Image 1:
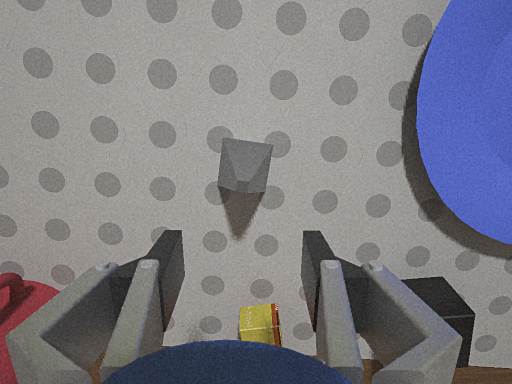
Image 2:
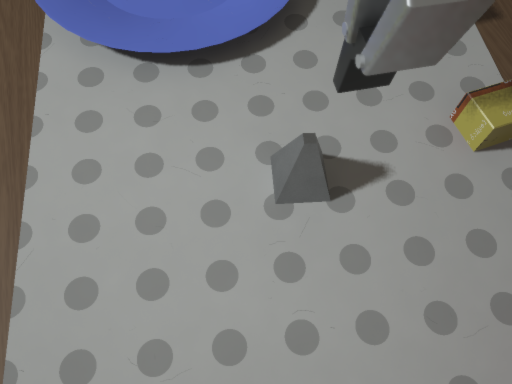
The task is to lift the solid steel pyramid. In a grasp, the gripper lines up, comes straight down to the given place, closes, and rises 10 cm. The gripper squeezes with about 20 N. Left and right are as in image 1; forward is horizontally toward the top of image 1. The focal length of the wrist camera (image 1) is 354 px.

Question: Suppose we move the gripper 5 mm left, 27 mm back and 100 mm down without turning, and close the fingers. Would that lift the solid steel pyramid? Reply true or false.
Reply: false

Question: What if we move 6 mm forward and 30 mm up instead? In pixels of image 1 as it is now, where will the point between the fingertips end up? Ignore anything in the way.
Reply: [239, 283]

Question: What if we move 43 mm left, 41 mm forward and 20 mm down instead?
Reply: [147, 150]

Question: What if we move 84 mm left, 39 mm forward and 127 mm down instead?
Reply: [132, 117]

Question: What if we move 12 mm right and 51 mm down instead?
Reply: [267, 208]

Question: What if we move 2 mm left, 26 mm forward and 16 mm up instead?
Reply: [234, 214]

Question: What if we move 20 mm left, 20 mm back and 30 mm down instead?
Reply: [207, 257]

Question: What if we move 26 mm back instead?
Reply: [243, 304]
